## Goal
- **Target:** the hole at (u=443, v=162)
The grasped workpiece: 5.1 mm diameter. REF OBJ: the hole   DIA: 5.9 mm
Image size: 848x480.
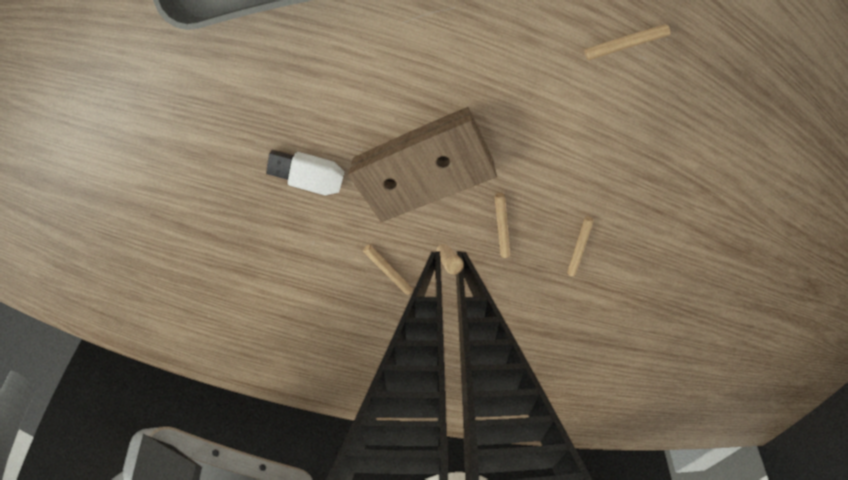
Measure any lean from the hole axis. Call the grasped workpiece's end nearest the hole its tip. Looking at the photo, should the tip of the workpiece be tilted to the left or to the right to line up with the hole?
To the right.
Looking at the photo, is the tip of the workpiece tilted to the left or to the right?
To the left.
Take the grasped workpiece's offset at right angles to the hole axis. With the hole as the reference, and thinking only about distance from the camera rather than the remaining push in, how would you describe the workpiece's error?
Further from the camera than the target
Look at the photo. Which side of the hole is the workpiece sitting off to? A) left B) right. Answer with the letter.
A
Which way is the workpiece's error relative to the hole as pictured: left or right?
Left
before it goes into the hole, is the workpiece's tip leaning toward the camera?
no
